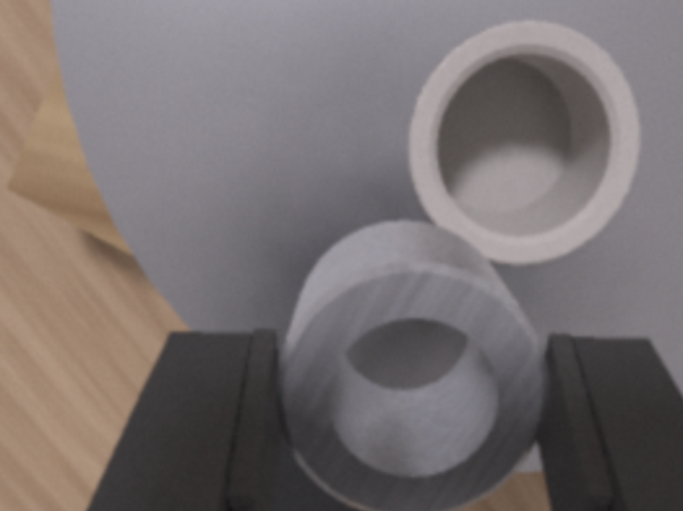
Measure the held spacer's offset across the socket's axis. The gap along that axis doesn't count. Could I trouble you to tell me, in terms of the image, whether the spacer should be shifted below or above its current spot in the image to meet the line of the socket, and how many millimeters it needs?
Above, 17 mm

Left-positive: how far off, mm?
18 mm

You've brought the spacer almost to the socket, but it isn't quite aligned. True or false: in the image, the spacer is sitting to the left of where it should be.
True

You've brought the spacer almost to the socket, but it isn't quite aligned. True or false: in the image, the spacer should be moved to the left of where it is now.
False
